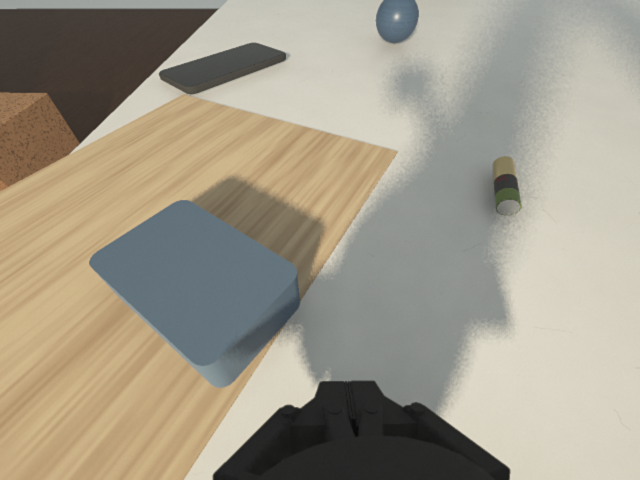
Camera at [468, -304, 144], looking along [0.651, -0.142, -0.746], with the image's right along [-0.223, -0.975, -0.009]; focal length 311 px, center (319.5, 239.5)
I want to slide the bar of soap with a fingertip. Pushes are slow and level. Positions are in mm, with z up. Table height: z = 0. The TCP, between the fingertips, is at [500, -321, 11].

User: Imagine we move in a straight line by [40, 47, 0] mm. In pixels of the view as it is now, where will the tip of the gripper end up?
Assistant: [223, 332]

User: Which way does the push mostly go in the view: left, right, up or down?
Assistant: left

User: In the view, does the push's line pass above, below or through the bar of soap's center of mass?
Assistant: Below it

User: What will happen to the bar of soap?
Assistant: It slides, and turns clockwise by about 15° (seen from above).

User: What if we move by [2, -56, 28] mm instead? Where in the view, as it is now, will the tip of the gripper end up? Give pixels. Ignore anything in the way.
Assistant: [502, 332]

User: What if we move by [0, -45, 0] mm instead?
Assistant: [451, 372]

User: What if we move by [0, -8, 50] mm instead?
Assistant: [386, 339]
